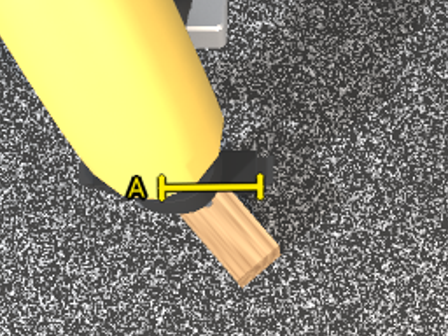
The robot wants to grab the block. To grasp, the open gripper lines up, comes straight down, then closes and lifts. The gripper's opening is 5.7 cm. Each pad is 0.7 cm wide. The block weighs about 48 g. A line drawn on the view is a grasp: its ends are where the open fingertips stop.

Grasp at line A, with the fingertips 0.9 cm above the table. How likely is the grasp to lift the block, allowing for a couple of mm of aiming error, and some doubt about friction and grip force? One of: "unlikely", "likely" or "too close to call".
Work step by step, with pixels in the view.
Open fingertips: (161, 187) and (260, 186)
Way in: clear.
The fingers overlap it by 3.5 cm from their tips.
They meet a corner or a slope.
That's too steep for friction to hold.
Answer: unlikely
